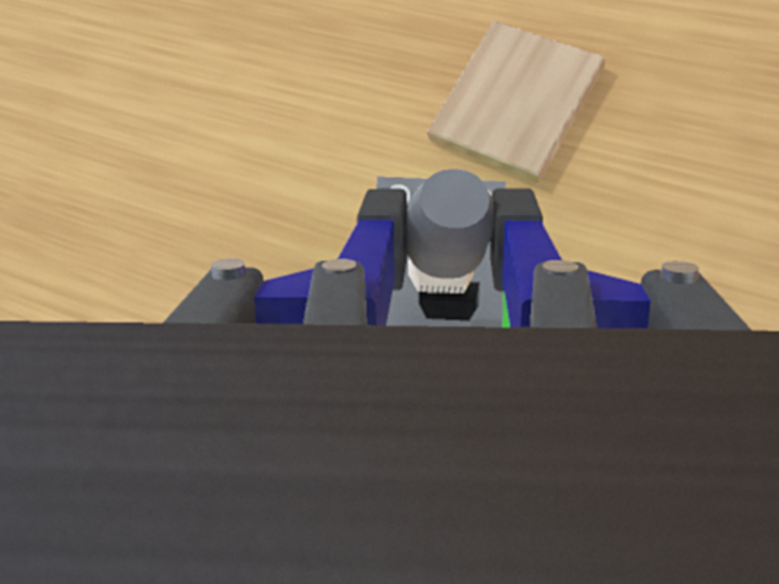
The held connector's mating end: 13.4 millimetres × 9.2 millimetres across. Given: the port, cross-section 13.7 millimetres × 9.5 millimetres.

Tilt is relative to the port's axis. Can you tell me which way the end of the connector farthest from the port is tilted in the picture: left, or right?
Right
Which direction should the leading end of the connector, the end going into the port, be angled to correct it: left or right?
right
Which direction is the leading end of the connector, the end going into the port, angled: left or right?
left
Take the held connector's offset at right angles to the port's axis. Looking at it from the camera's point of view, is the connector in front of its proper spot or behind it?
behind
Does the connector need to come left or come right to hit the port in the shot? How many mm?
Right, 2.3 mm
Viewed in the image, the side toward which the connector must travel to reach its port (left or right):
Right
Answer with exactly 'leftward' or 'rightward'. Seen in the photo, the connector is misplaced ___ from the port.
leftward
